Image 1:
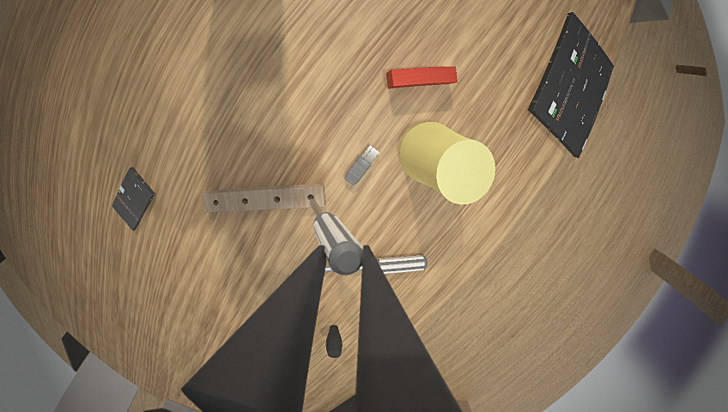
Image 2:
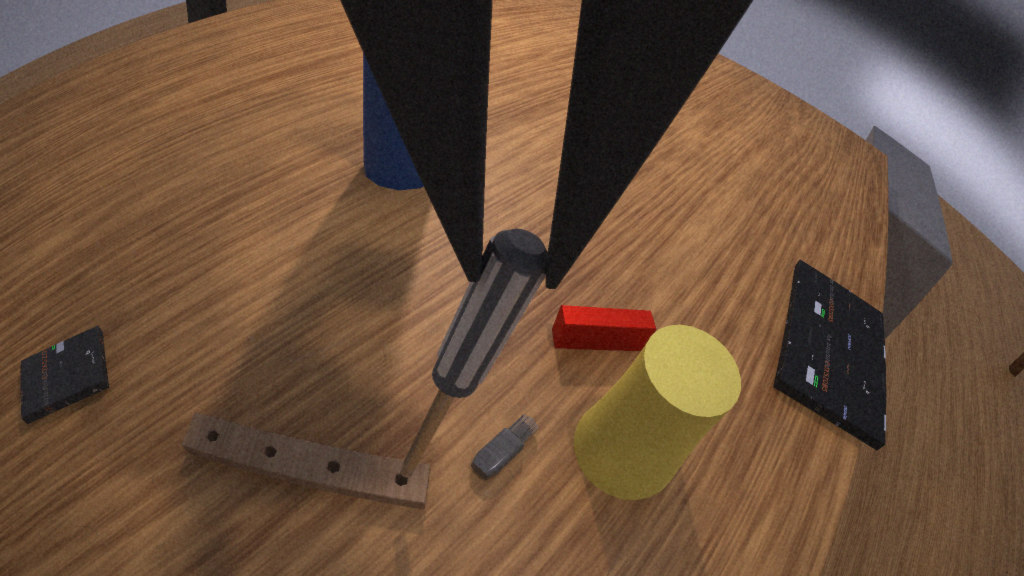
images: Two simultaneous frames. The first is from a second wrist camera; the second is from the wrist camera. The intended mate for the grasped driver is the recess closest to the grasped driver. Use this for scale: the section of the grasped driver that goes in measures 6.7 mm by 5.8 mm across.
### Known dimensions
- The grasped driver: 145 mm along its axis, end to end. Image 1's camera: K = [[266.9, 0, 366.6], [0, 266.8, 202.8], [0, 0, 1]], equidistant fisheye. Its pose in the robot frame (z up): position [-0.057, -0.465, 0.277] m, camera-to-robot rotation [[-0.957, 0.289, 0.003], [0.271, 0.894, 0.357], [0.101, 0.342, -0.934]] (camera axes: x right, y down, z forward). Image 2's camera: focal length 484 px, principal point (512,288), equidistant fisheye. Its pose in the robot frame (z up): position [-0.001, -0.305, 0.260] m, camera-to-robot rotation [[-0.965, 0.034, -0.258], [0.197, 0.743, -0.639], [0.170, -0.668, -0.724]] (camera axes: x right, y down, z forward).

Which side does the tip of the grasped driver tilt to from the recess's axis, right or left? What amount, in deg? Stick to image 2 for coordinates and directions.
14° left
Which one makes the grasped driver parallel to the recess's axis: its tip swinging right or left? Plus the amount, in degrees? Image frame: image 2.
14° right
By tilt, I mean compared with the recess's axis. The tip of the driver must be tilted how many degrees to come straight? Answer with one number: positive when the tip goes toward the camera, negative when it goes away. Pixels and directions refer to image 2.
-5°
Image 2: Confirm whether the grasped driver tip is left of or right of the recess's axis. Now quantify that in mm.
2.5 mm right
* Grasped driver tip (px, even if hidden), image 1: (312,201)
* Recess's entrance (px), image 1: (310,197)
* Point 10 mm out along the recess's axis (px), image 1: (309,201)
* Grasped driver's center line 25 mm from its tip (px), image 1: (315,207)
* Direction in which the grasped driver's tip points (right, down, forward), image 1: [-0.31, -0.20, 0.93]
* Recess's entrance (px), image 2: (401,479)
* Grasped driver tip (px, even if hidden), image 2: (405,472)
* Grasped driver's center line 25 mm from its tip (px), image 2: (417,449)
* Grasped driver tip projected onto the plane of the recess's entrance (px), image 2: (406,480)
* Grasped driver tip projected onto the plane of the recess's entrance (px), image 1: (313,197)
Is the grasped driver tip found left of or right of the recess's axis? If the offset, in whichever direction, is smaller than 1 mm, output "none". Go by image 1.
Right
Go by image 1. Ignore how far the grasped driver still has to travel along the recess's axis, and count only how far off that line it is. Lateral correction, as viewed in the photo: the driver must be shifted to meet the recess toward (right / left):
Left
